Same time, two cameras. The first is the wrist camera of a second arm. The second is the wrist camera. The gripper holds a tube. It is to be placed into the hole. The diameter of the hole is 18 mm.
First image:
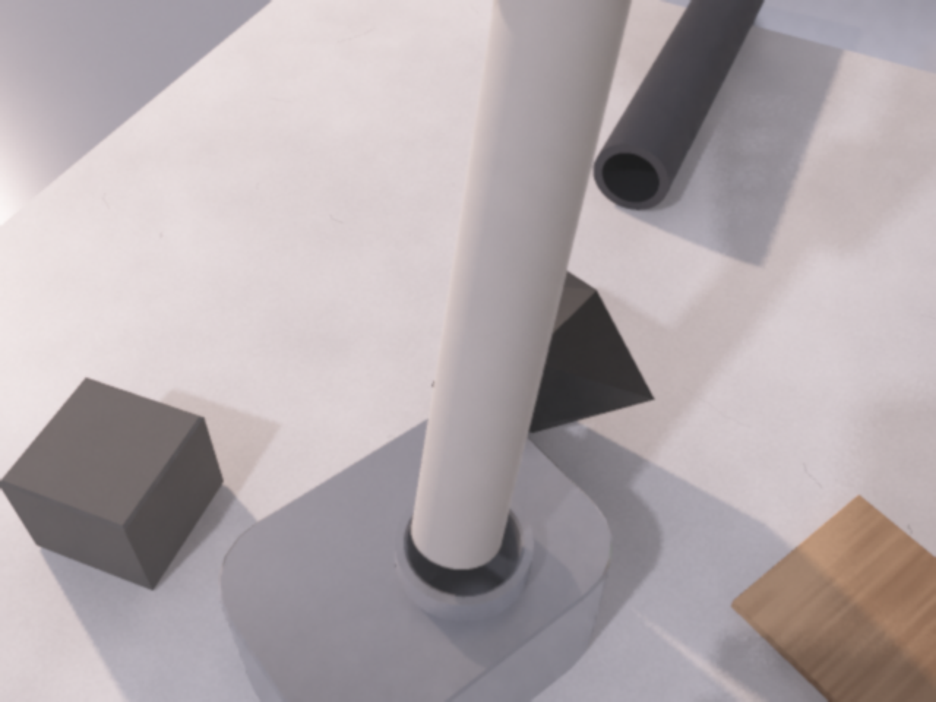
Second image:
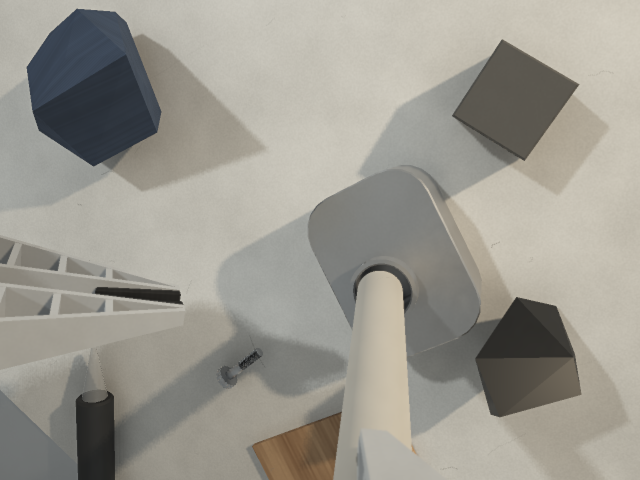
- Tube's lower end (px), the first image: (456, 532)
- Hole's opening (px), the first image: (464, 541)
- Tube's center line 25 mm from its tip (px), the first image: (480, 412)
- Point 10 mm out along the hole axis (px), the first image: (465, 507)
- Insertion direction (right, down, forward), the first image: [-0.02, 0.65, 0.76]
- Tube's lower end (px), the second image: (380, 291)
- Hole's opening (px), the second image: (382, 292)
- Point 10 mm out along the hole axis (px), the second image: (376, 301)
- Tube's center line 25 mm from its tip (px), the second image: (378, 329)
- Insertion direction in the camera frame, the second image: [0.28, -0.17, 0.94]
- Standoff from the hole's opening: 3.2 mm
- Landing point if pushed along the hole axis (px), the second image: (381, 289)
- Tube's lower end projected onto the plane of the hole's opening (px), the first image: (456, 543)
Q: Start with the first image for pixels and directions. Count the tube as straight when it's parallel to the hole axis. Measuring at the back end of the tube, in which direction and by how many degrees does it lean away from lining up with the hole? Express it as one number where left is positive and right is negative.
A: -7°
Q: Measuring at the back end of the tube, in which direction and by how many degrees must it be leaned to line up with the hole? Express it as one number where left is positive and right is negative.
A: +7°
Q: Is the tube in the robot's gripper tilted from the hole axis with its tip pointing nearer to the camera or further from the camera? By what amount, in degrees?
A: 11° nearer
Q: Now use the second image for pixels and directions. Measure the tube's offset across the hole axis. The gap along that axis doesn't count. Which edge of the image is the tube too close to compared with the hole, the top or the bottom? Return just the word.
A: top
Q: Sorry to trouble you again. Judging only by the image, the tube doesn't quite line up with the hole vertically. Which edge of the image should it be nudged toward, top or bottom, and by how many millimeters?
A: Bottom, 1.2 mm
